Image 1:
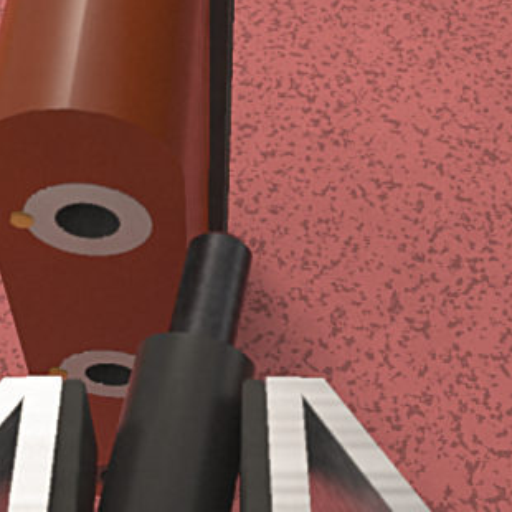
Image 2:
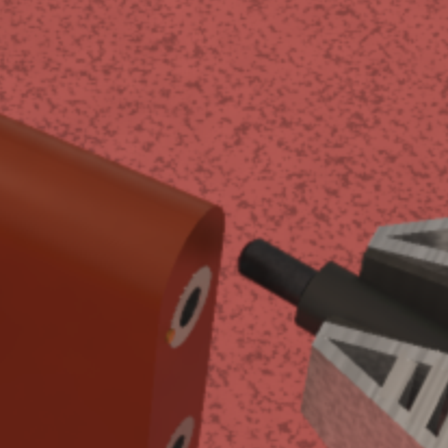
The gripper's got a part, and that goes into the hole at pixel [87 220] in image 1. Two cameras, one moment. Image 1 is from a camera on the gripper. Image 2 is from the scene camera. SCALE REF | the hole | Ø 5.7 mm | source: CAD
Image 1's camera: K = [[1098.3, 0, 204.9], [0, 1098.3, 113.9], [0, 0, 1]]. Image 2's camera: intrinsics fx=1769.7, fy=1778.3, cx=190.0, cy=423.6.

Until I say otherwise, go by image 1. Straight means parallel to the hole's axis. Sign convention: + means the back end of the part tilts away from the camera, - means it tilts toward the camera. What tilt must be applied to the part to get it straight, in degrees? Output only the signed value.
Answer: -2

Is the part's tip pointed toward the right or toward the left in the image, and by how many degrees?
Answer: Toward the right, 8°

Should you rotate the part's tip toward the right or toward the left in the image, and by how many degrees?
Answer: Toward the left, 8°

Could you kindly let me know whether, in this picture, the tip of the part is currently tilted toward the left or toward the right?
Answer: The tip is tilted toward the right.

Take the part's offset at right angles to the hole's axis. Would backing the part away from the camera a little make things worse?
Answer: No

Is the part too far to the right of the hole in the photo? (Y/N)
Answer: Y

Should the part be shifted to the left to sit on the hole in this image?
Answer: Yes

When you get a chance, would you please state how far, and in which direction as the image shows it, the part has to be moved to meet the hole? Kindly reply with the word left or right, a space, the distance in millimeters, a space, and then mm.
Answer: left 11.6 mm
